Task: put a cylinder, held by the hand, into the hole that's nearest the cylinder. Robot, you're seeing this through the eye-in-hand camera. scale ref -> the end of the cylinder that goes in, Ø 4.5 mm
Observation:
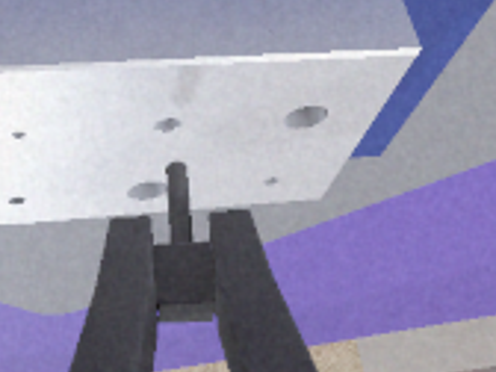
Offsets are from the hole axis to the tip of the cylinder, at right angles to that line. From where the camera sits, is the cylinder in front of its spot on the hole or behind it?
behind

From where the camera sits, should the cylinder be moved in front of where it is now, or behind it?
in front

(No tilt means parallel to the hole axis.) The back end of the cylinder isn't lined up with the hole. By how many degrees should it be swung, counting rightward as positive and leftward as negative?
+6°
